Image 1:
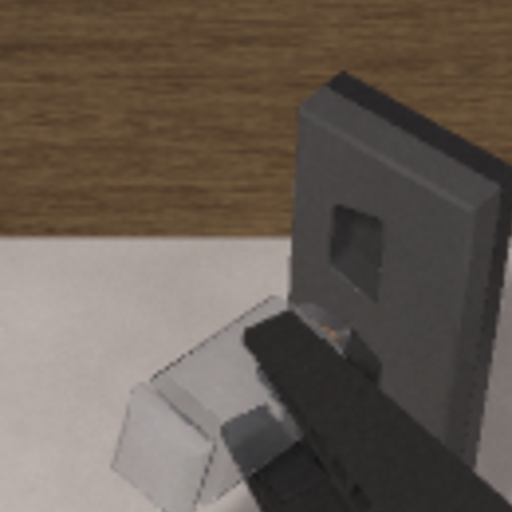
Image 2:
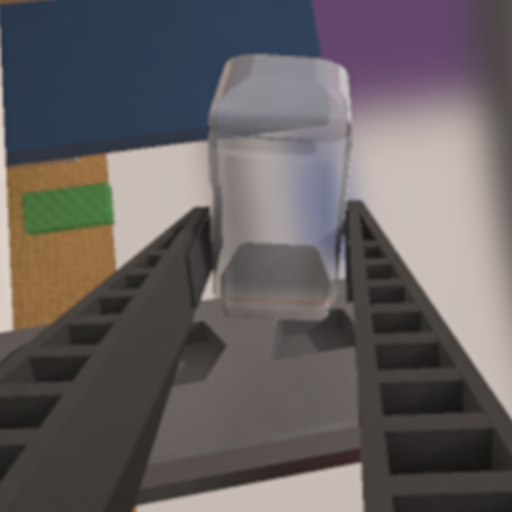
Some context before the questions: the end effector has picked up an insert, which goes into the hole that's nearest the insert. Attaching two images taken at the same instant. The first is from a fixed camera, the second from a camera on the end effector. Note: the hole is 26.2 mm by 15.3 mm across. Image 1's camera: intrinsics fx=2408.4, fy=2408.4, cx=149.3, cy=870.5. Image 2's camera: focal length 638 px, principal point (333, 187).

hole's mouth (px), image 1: (355, 249)
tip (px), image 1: (318, 344)
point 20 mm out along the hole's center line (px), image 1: (302, 294)
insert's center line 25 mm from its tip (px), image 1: (250, 392)
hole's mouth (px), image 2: (313, 331)
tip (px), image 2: (275, 298)
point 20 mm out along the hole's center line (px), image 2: (308, 279)
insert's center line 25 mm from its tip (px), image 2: (278, 219)
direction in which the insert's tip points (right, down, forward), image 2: [-0.08, 0.83, 0.55]
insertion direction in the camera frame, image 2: [0.04, 0.81, 0.58]
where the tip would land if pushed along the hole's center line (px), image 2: (283, 357)
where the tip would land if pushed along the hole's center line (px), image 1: (377, 293)
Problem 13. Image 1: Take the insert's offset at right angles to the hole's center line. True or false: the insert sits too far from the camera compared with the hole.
True
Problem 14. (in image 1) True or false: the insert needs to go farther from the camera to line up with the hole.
False
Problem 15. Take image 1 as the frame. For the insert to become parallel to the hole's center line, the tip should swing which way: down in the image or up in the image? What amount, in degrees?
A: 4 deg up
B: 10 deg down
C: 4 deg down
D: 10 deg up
A
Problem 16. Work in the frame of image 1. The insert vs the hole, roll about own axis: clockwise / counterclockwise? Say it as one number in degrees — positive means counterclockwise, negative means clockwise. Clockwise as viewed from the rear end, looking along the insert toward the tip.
-9
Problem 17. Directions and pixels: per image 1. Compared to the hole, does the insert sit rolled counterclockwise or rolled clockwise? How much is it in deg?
9 deg clockwise
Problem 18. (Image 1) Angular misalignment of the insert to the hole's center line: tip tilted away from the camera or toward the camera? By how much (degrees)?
6 deg away
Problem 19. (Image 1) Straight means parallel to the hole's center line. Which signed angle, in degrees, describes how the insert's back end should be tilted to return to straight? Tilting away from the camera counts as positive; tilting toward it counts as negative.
+6°
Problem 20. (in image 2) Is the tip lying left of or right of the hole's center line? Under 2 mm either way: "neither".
left
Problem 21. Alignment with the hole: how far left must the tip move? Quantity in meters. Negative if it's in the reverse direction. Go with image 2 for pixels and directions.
-0.0090
